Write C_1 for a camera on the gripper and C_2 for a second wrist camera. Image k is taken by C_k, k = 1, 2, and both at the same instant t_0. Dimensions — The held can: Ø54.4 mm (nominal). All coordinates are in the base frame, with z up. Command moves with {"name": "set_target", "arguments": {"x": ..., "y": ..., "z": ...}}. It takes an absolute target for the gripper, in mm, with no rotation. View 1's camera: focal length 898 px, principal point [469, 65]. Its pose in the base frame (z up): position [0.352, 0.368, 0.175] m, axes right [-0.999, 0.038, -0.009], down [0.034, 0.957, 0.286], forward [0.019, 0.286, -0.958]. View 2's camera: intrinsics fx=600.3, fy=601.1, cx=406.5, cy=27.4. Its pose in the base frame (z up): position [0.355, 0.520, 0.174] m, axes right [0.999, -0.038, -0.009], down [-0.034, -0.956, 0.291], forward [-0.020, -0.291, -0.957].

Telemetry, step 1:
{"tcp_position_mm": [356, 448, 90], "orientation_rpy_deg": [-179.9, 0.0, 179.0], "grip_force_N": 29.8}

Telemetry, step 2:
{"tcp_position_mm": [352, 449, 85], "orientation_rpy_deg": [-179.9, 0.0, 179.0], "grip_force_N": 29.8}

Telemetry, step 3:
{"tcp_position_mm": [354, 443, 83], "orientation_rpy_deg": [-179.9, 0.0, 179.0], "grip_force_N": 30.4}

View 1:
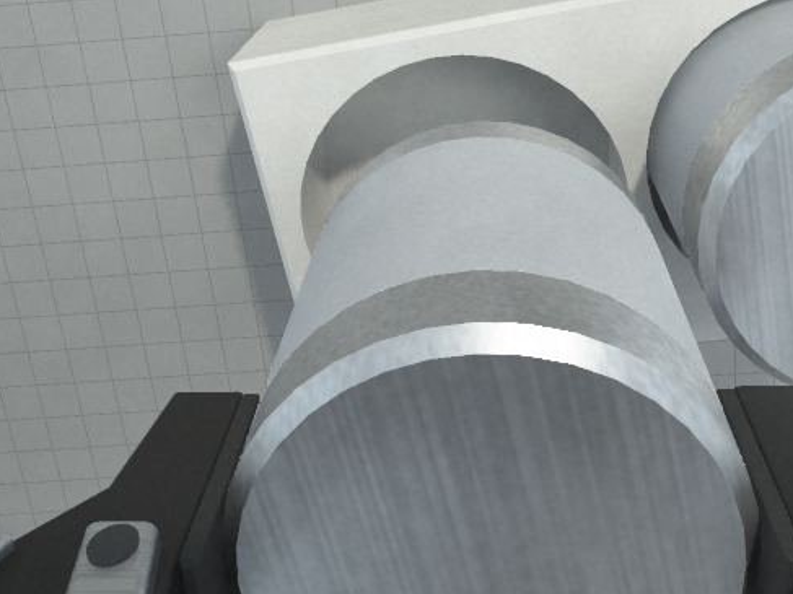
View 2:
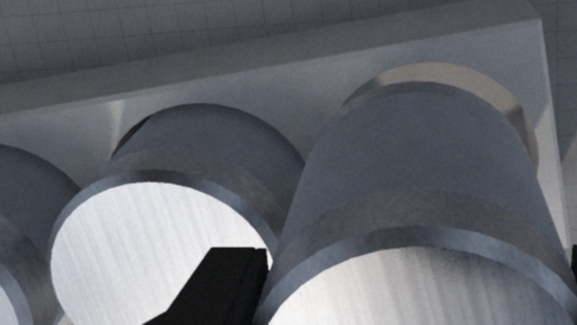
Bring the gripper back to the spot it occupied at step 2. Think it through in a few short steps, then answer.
Now at [354, 443, 83]
Move by [-2, 6, 2]
x: 354 - 2 = 352
y: 443 + 6 = 449
z: 83 + 2 = 85
=> {"name": "set_target", "arguments": {"x": 352, "y": 449, "z": 85}}

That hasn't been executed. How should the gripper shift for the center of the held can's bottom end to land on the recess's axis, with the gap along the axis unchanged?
{"name": "set_target", "arguments": {"x": 357, "y": 439, "z": 83}}
